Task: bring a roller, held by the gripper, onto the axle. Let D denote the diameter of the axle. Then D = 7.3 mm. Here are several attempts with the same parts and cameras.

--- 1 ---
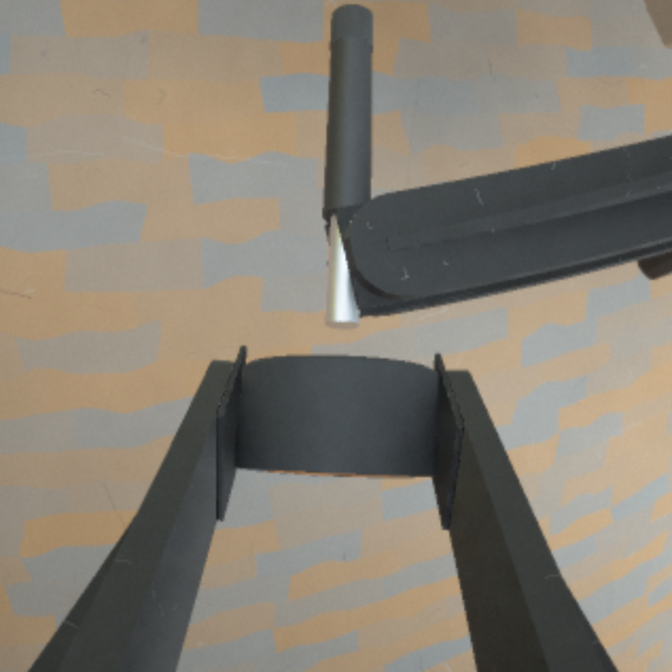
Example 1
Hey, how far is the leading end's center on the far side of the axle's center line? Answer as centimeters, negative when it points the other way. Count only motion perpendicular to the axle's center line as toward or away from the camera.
-0.2

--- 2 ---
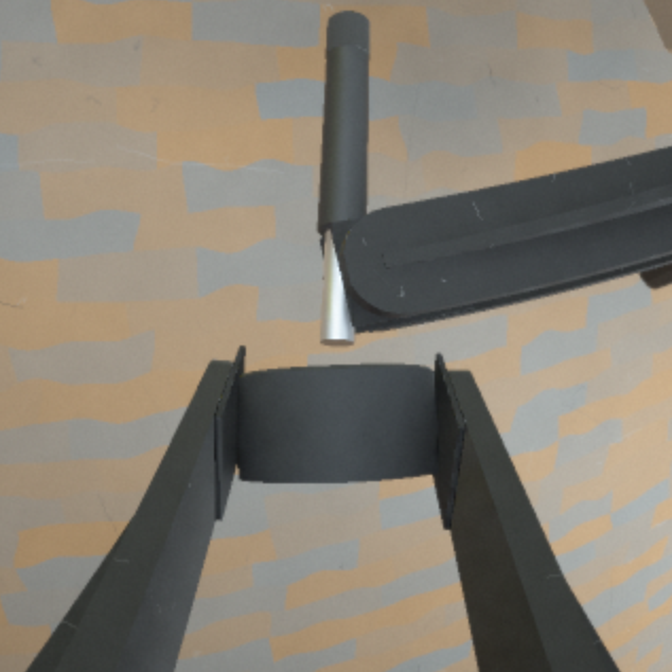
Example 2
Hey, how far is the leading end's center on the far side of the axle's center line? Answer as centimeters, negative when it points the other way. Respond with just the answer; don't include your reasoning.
0.0

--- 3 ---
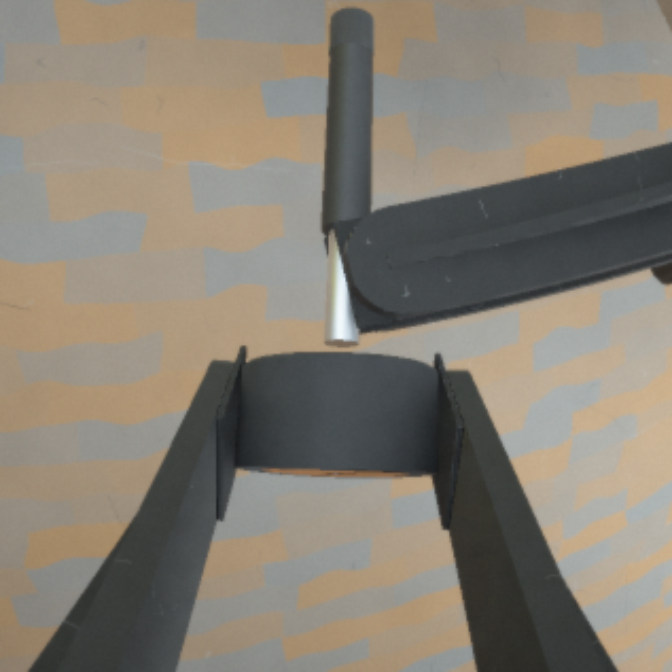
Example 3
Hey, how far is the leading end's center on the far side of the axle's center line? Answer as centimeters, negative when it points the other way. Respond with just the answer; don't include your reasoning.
+0.2

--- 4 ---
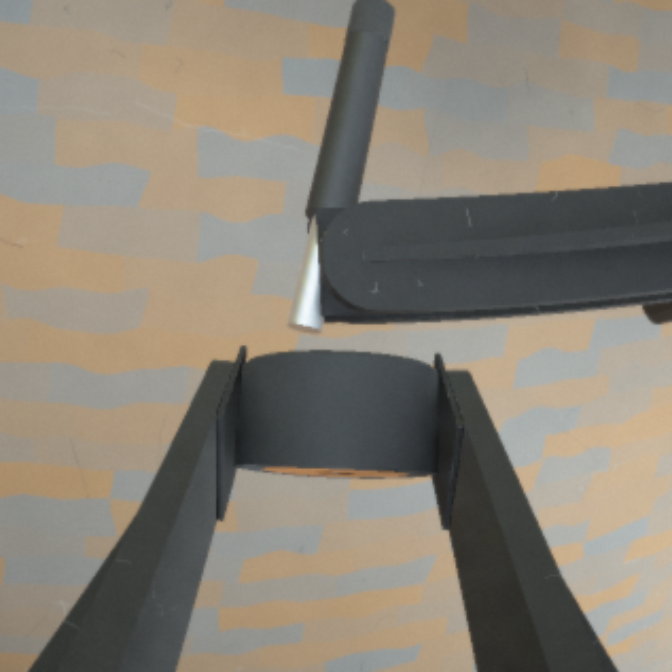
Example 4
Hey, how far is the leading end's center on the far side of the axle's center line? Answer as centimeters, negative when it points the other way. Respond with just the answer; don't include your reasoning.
+0.2

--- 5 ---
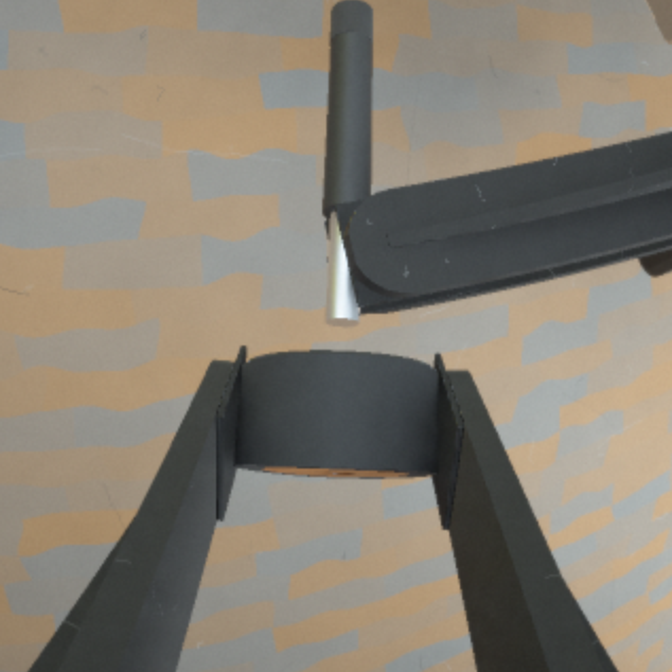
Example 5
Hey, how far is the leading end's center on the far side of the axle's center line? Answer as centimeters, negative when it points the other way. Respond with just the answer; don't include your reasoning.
0.0

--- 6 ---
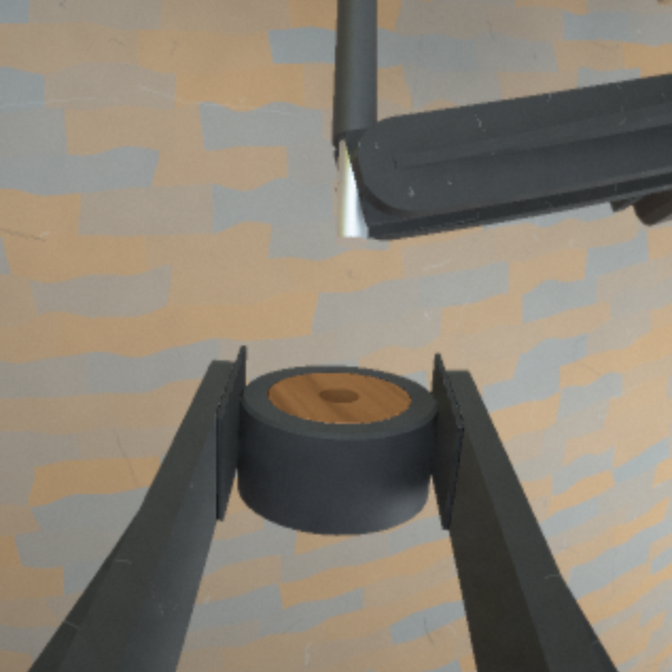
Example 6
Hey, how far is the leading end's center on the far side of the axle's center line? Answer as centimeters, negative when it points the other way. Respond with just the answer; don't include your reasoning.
-0.2
